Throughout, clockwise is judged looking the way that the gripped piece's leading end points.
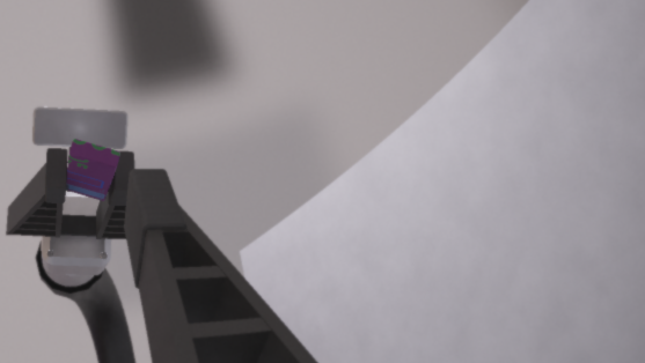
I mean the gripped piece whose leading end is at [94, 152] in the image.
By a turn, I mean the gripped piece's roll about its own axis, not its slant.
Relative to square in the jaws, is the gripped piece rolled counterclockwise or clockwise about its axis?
Counterclockwise

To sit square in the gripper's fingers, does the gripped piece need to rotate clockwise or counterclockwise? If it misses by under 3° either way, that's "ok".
Clockwise
